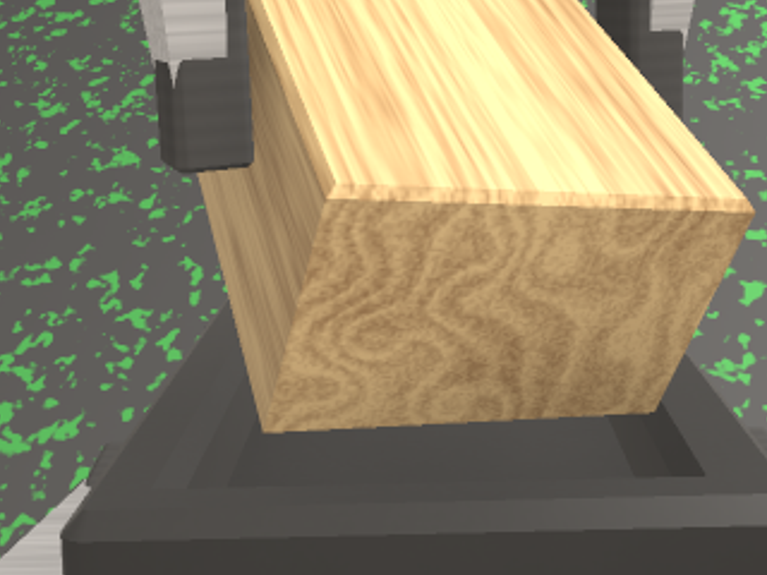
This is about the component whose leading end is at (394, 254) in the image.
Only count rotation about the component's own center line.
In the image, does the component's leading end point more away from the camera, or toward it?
Away

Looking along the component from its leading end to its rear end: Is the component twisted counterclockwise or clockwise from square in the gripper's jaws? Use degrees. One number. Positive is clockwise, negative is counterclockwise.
-6

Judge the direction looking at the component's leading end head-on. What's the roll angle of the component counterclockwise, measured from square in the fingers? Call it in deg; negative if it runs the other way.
6

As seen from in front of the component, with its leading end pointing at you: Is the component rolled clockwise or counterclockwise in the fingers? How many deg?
Counterclockwise, 6°
